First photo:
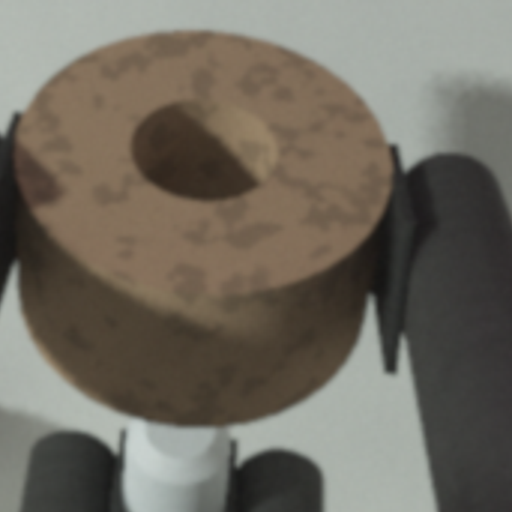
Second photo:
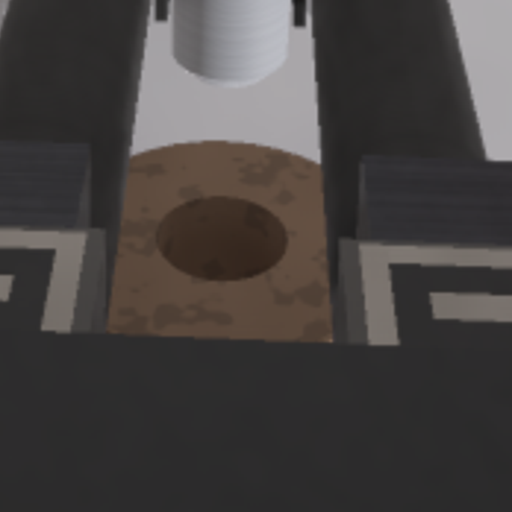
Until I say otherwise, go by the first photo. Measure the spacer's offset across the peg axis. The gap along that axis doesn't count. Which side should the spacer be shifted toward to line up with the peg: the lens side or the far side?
the lens side
